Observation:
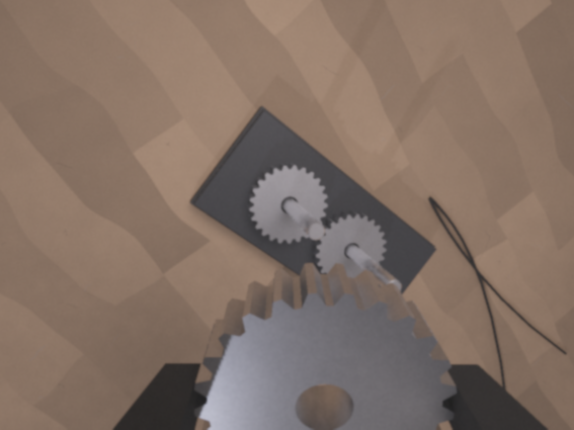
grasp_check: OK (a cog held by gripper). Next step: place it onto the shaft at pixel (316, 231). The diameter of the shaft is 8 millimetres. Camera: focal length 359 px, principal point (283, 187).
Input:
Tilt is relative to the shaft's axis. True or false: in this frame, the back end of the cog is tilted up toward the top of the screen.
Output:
False
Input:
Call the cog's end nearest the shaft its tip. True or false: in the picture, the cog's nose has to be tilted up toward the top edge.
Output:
False
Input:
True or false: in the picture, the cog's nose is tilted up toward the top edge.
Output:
True
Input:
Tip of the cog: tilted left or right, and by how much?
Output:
Right by 13°
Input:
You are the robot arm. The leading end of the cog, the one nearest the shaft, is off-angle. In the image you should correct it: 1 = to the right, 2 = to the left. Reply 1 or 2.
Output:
2
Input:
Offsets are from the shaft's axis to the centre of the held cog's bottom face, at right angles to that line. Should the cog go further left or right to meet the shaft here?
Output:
right
